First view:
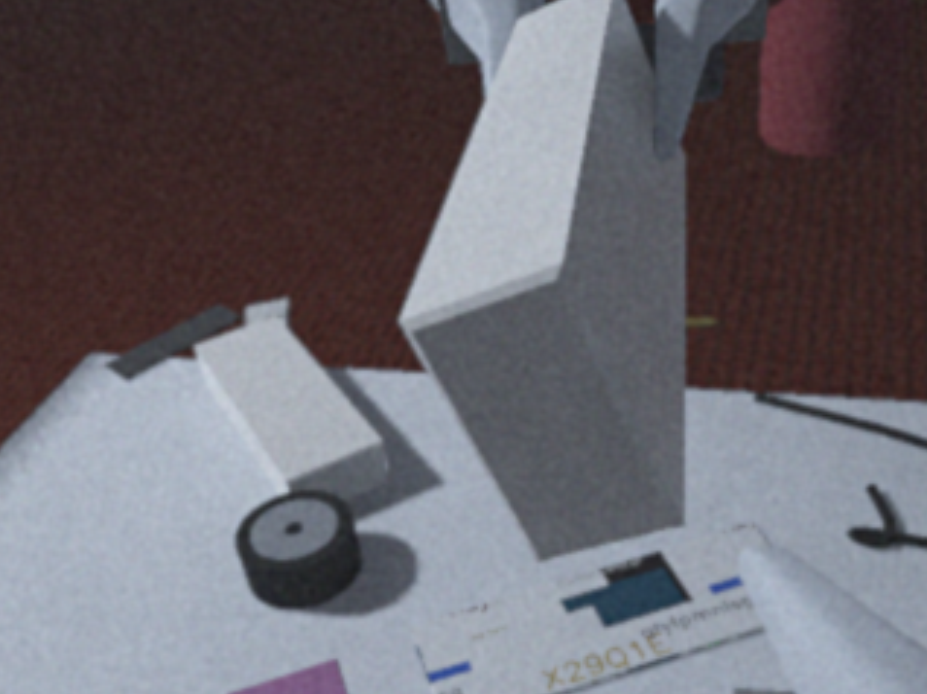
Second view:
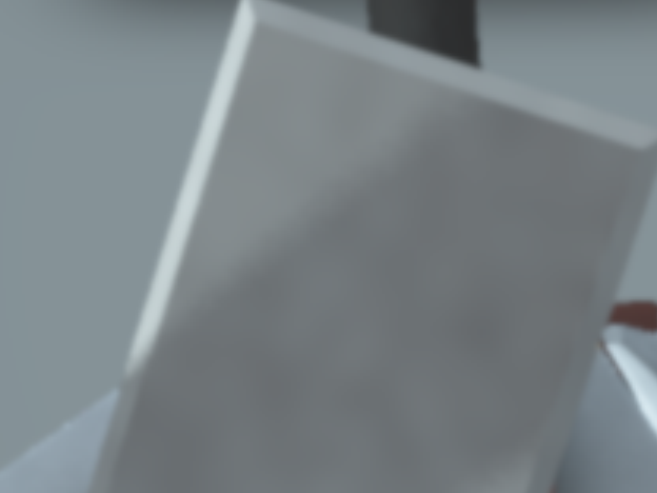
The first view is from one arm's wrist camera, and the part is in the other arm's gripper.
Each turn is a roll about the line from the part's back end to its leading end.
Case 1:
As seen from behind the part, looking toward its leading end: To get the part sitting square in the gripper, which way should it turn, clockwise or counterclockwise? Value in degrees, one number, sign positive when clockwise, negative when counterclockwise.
-18.9
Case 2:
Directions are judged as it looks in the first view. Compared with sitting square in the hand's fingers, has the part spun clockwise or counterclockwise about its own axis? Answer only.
Counterclockwise
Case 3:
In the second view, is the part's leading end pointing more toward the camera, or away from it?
Away
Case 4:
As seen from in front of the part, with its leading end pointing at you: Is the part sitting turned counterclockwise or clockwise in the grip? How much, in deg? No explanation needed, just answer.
18.9 degrees counterclockwise
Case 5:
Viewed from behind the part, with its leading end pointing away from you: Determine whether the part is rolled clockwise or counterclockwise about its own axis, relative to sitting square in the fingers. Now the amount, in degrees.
18.9 degrees clockwise
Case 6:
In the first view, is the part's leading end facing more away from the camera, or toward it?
Toward
